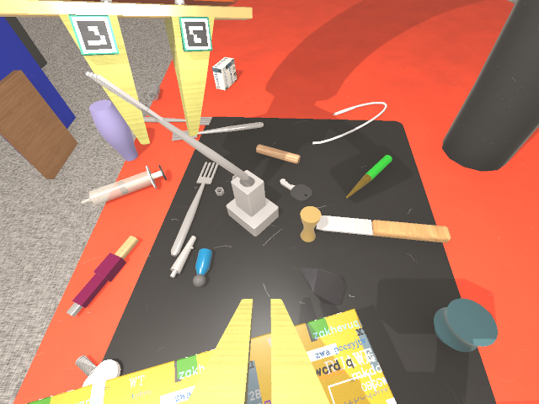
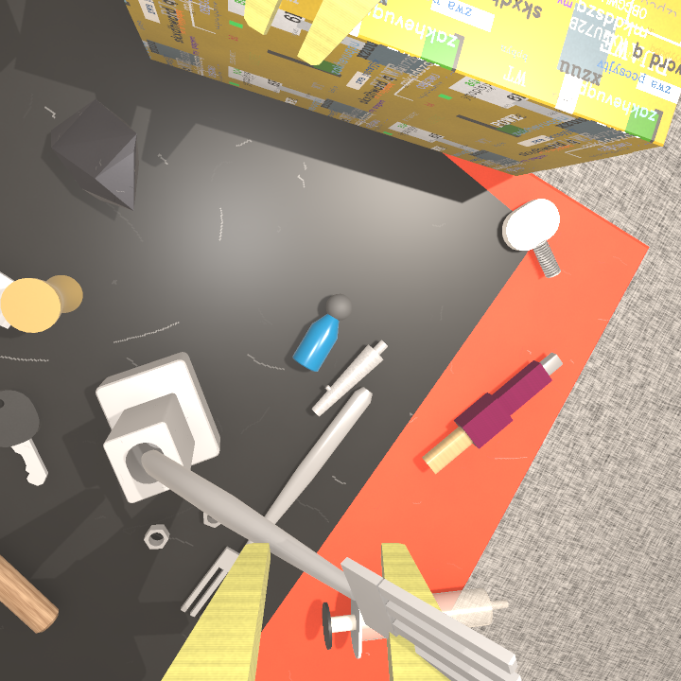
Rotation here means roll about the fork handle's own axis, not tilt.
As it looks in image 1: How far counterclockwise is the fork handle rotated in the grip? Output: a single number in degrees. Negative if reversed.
+23
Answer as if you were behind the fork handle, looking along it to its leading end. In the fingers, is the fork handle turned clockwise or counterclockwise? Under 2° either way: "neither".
counterclockwise
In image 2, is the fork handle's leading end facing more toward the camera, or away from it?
away
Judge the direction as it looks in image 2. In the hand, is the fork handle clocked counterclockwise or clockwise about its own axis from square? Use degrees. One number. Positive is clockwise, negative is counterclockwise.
-23
